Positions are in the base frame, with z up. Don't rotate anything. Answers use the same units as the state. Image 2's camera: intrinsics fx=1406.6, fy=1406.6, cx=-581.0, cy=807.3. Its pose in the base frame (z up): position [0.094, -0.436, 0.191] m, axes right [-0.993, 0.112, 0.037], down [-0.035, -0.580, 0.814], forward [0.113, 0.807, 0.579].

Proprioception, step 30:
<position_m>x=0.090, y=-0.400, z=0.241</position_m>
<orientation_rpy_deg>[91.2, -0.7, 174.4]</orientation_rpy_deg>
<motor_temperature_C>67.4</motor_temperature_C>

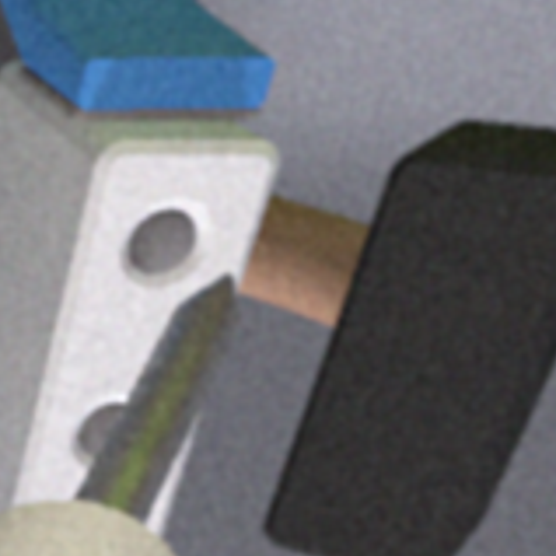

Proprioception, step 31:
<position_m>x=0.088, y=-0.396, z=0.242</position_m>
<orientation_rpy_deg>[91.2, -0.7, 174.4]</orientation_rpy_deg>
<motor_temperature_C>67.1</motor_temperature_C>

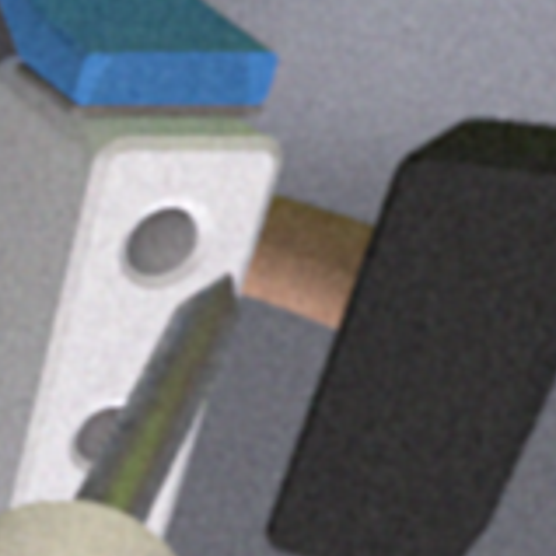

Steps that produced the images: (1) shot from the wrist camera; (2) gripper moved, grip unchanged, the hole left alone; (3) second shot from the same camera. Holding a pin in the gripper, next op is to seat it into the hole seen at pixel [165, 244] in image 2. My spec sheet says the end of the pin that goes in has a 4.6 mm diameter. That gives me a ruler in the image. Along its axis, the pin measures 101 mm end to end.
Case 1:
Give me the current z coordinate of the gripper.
0.242
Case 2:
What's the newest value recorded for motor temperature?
67.1 C
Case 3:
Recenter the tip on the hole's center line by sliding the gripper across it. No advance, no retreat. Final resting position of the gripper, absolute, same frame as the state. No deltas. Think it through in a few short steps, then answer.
Now at x=0.088, y=-0.396, z=0.242
Move by x=-0.003, y=0.000, z=0.004
x: 0.088 - 0.003 = 0.085
y: -0.396 + 0.000 = -0.396
z: 0.242 + 0.004 = 0.246
=> x=0.085, y=-0.396, z=0.246
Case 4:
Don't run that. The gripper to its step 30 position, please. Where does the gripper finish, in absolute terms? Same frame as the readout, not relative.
x=0.090, y=-0.400, z=0.241
